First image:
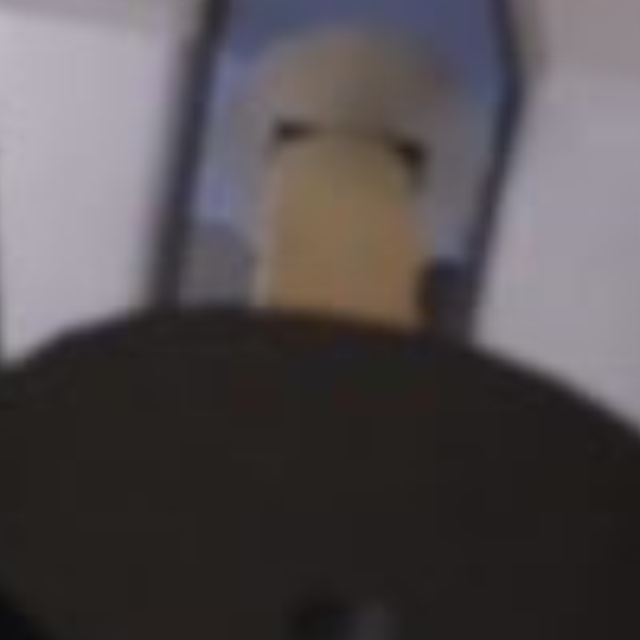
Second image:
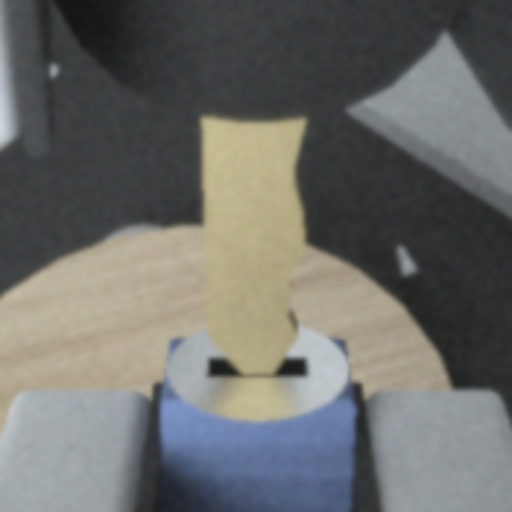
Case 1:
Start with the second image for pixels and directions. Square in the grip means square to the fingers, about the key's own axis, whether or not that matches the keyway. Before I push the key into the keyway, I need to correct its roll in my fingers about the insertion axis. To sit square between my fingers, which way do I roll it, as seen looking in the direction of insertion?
Counterclockwise

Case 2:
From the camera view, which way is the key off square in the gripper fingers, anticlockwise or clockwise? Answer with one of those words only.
clockwise

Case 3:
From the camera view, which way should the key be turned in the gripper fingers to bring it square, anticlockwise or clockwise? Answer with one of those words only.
anticlockwise
